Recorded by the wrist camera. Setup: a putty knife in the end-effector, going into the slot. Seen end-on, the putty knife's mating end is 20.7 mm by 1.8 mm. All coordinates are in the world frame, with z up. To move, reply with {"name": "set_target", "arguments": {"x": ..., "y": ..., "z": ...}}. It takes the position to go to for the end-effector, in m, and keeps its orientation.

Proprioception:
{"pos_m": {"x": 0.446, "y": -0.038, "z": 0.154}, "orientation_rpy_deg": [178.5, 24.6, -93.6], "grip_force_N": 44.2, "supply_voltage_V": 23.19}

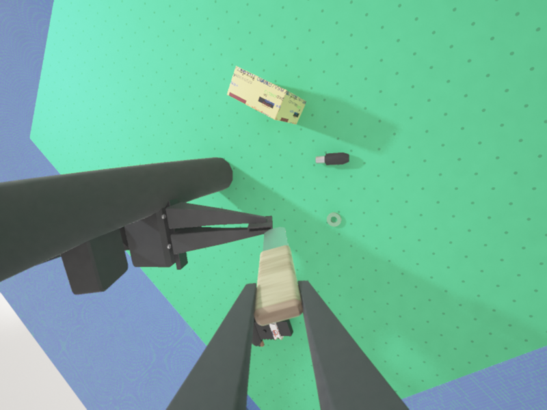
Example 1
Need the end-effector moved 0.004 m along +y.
{"name": "set_target", "arguments": {"x": 0.446, "y": -0.034, "z": 0.154}}
